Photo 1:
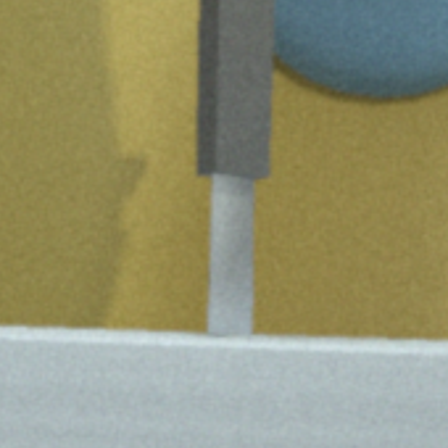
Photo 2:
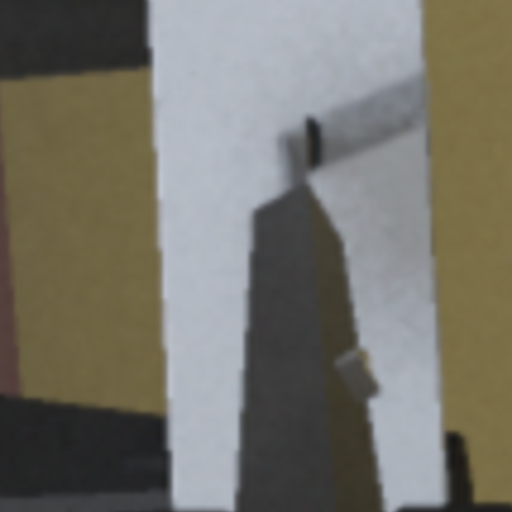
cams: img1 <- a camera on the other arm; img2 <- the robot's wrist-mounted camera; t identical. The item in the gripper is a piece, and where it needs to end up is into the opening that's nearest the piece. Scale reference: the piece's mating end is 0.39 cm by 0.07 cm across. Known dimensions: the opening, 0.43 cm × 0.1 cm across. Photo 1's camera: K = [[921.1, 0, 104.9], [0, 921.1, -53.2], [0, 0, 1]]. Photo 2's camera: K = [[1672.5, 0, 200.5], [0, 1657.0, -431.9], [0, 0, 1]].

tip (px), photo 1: [228, 334]
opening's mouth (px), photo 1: [221, 336]
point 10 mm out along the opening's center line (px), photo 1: [219, 214]
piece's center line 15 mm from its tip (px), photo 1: [232, 151]
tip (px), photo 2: [293, 154]
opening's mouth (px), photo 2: [314, 143]
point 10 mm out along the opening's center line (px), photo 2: [317, 190]
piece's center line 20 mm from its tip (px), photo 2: [300, 271]
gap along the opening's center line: 0 mm
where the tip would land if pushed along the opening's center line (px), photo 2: [293, 153]
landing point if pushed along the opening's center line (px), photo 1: [228, 337]
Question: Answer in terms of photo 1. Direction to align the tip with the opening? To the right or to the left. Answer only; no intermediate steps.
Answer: left
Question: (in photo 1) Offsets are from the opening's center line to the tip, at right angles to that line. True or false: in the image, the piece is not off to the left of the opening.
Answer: True
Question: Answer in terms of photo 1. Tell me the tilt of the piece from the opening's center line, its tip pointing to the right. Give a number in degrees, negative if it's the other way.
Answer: -3
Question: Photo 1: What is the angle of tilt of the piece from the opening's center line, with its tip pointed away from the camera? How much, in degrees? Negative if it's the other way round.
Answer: 0
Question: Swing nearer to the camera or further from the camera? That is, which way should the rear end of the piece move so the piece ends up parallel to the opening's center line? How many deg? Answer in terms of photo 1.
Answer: 0°
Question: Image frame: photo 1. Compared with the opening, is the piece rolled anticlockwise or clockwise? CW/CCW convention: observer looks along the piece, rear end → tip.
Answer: anticlockwise
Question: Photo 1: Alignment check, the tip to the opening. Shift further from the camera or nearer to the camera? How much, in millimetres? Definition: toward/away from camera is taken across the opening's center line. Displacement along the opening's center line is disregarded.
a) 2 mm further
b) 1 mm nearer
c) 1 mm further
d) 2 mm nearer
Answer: a
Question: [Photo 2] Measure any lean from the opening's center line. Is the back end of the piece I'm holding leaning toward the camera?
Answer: No.
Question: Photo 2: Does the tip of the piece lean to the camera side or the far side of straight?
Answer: It leans to the camera side, by 3°.
